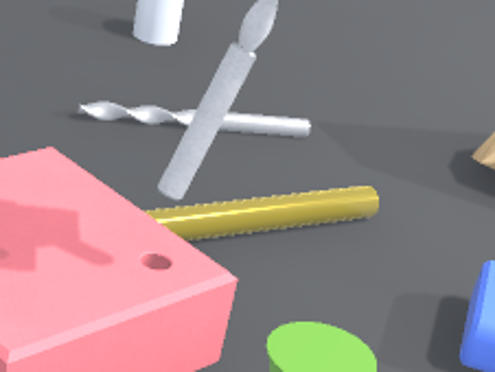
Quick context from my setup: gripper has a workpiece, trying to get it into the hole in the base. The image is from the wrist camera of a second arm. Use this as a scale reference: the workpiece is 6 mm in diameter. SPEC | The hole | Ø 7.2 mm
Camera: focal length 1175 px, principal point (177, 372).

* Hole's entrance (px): (155, 260)
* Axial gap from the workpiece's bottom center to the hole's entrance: 18.9 mm
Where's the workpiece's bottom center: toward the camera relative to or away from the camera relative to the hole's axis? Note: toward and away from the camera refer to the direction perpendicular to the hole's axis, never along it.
Toward
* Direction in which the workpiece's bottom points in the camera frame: [-0.46, 0.82, 0.36]
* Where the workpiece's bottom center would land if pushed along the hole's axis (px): (155, 267)
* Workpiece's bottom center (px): (168, 194)
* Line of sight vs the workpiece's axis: 76°
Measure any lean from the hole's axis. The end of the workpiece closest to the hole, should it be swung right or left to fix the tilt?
It should be swung right.
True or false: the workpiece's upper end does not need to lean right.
true
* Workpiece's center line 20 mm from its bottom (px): (211, 113)
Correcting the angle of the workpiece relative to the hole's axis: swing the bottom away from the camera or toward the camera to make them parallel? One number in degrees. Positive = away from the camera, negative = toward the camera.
14
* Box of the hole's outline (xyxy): [140, 252, 171, 269]
